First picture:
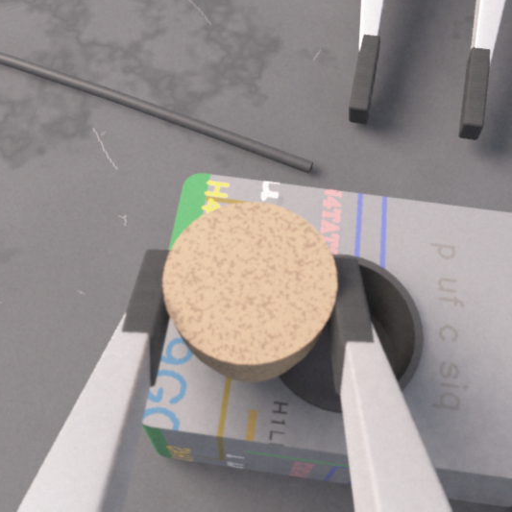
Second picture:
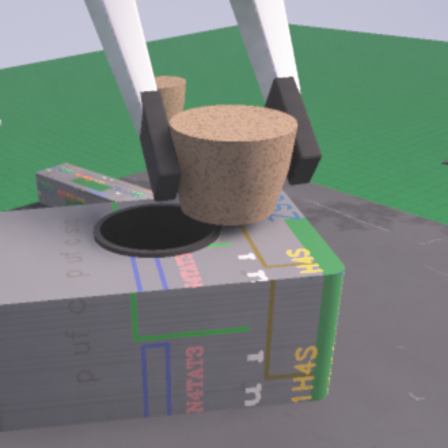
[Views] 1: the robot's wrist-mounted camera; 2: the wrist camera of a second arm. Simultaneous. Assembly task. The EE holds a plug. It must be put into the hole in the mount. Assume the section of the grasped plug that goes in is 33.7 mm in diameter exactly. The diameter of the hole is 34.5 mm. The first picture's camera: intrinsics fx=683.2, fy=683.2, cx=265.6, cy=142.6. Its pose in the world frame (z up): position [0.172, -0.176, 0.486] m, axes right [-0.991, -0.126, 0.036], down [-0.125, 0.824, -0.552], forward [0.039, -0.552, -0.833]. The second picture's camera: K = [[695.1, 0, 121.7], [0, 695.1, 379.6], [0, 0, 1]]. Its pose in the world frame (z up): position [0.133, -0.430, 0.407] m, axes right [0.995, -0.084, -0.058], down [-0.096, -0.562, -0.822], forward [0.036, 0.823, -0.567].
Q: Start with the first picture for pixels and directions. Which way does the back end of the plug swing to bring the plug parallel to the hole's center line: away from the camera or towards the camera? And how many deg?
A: towards, 1°
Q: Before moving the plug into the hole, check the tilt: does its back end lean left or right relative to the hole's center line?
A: left
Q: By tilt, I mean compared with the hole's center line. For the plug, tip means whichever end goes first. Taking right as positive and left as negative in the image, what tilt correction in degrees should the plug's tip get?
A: -2°
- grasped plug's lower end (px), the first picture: (251, 321)
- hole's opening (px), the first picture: (343, 327)
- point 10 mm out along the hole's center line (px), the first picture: (349, 313)
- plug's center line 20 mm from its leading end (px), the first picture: (250, 286)
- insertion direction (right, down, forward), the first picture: [-0.04, 0.55, 0.83]
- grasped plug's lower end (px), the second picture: (227, 206)
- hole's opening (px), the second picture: (156, 226)
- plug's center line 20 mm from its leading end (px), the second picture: (231, 139)
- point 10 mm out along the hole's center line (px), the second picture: (155, 194)
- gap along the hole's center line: 3.3 mm
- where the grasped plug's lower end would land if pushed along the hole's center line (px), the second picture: (226, 216)
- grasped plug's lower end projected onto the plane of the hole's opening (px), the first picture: (251, 326)
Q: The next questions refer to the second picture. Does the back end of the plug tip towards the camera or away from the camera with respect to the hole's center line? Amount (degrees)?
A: towards, 1°
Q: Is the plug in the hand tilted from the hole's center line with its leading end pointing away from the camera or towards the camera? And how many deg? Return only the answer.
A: away, 1°
